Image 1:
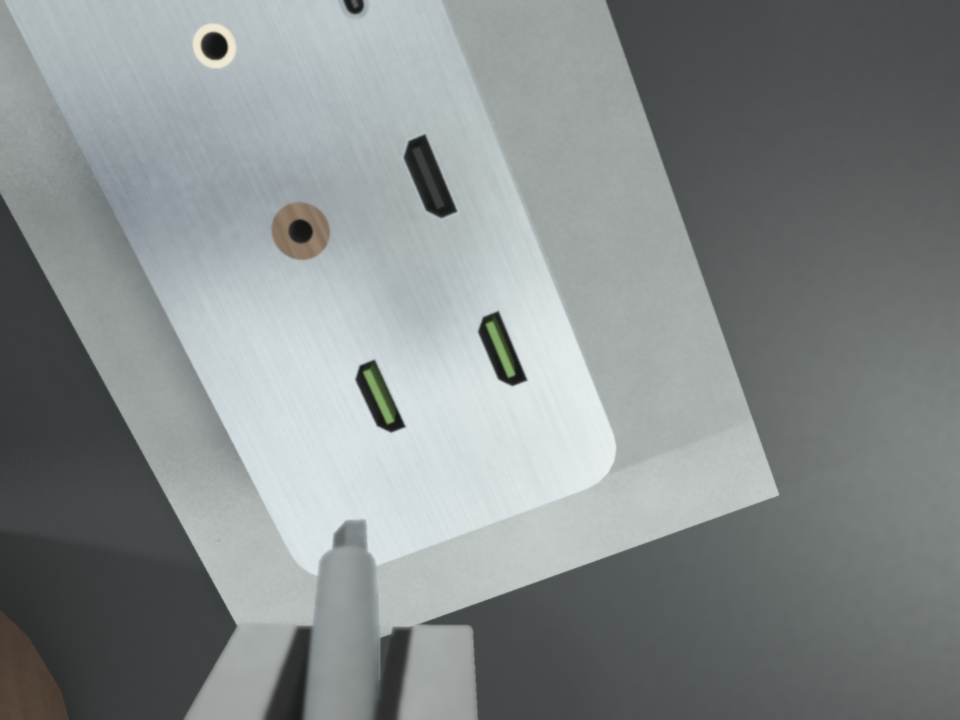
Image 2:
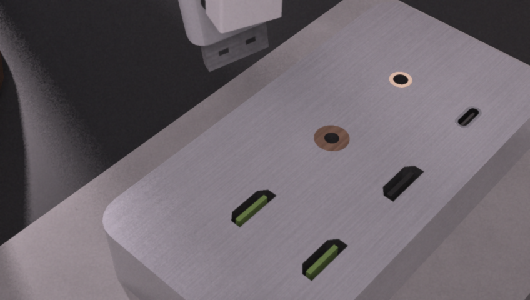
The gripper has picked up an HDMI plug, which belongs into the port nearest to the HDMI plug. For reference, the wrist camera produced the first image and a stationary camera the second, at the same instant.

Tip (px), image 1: (352, 561)
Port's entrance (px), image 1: (378, 398)
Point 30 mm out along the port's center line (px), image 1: (361, 462)
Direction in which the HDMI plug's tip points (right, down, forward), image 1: [-0.08, -0.43, 0.90]
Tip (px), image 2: (235, 53)
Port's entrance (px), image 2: (251, 206)
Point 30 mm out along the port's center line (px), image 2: (249, 128)
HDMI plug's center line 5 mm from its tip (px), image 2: (232, 37)
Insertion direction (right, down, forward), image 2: [0.00, 0.68, 0.74]
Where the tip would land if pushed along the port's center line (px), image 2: (241, 214)
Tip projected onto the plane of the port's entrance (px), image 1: (385, 416)

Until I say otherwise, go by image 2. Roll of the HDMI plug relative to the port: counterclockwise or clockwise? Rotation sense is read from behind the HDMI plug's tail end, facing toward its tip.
Clockwise

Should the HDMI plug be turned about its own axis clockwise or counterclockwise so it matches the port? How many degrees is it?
Counterclockwise, 22°

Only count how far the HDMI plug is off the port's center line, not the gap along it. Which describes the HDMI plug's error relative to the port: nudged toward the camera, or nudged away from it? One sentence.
It's nudged toward the camera.

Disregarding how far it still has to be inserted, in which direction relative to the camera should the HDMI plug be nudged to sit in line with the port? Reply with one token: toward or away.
away

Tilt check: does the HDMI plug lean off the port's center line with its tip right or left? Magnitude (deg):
Right, 5°

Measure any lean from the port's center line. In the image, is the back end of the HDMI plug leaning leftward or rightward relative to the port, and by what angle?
Leftward, 5°

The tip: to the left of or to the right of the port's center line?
Left

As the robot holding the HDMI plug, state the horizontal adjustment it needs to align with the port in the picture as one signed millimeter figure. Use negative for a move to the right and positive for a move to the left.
-2.8 mm

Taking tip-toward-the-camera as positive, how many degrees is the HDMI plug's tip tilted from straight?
-7 degrees

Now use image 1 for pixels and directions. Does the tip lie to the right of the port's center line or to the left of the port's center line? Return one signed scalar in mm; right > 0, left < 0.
2.2
